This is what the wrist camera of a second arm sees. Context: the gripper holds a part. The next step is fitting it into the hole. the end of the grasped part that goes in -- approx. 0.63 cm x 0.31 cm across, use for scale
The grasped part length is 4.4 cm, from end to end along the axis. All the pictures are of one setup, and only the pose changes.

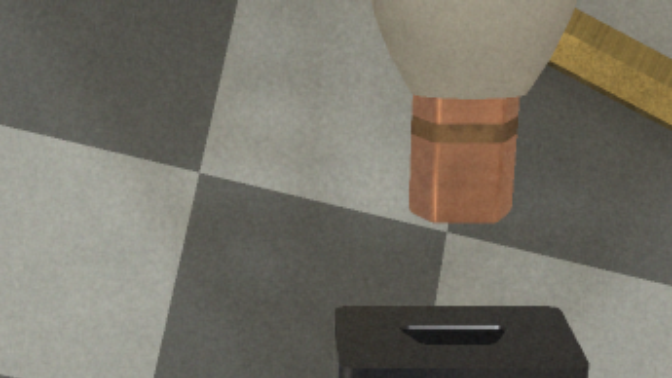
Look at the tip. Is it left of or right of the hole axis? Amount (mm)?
0 mm
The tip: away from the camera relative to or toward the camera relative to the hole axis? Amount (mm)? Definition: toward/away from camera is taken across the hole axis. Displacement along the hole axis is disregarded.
0 mm
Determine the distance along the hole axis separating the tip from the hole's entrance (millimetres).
7

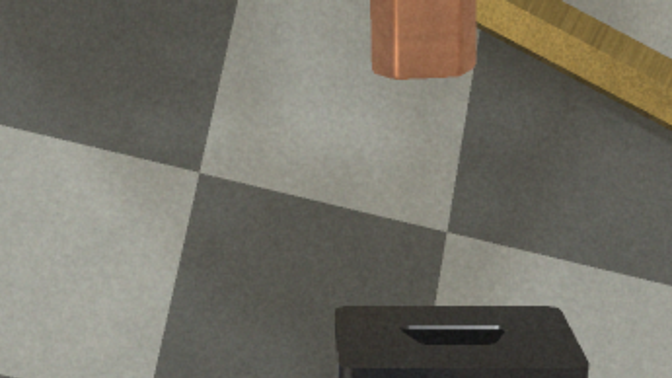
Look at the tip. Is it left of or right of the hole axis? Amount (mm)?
3 mm left
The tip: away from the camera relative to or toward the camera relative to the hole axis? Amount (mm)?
3 mm away
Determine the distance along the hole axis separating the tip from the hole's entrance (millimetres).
15

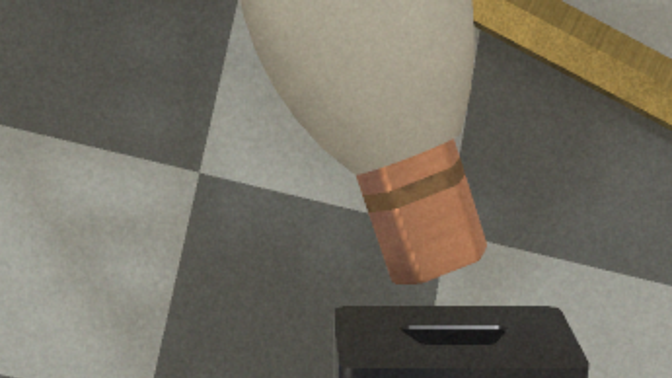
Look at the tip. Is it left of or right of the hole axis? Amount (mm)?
1 mm left
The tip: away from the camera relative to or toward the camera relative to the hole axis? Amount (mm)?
1 mm toward
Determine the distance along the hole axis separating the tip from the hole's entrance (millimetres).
4

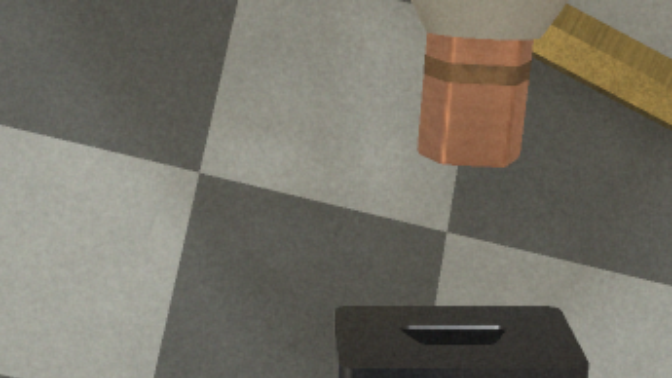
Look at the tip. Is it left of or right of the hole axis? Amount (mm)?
0 mm
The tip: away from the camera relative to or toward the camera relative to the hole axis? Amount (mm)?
2 mm away
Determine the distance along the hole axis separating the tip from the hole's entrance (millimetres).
10

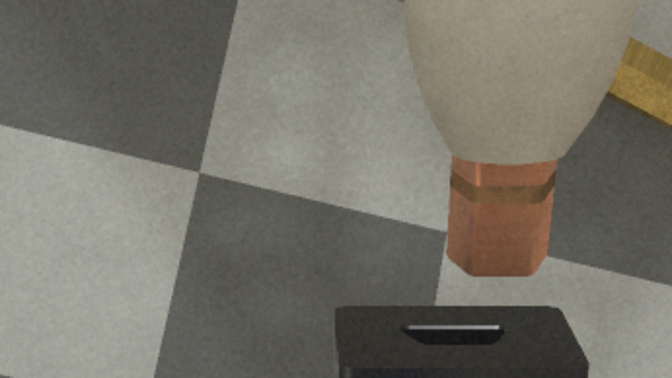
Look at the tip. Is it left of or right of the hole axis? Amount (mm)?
2 mm right
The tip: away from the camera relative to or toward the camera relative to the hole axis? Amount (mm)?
1 mm away
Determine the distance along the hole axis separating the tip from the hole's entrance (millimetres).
4
